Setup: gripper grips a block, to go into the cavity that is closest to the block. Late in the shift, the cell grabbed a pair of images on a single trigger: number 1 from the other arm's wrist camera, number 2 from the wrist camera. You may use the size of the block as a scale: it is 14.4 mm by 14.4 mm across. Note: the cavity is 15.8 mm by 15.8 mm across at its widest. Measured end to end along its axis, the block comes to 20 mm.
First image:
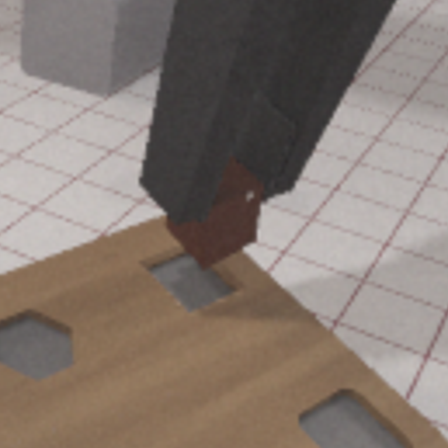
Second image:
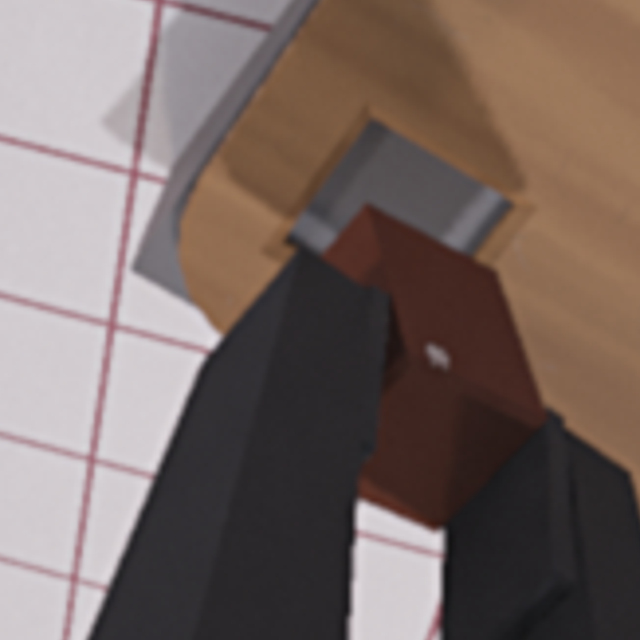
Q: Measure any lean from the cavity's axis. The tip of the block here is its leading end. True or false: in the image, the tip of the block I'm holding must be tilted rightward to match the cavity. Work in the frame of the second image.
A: True
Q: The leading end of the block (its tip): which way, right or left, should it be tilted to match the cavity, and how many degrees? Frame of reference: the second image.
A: Right, 14°
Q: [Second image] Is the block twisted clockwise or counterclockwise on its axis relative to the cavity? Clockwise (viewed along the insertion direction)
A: Clockwise
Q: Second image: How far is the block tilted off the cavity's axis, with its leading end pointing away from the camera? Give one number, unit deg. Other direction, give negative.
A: -8
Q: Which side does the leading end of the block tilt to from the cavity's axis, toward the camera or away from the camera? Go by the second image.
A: Toward
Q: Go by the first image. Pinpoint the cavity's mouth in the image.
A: (193, 275)
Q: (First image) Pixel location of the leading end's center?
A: (210, 236)
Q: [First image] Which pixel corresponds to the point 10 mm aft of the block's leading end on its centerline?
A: (212, 207)
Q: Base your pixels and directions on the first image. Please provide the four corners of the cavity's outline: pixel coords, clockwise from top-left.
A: (146, 263), (195, 244), (240, 286), (191, 309)
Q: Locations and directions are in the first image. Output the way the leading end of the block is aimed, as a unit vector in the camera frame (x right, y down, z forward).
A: [0.02, 0.72, 0.70]
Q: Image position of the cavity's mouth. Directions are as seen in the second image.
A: (397, 230)
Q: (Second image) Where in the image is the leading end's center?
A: (380, 288)
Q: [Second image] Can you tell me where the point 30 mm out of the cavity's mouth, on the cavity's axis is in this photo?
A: (377, 415)
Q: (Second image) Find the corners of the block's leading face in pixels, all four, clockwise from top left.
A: (366, 206), (483, 267), (393, 365), (277, 309)
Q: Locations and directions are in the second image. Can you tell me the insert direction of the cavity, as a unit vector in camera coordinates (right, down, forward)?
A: [0.10, -0.41, 0.91]
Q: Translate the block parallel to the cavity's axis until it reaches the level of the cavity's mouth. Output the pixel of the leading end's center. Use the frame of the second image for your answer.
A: (387, 224)
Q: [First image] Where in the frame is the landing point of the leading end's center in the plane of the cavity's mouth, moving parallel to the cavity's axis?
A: (196, 274)
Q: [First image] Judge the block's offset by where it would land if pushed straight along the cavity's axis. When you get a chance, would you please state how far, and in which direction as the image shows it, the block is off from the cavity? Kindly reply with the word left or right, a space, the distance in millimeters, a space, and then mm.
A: right 0.6 mm
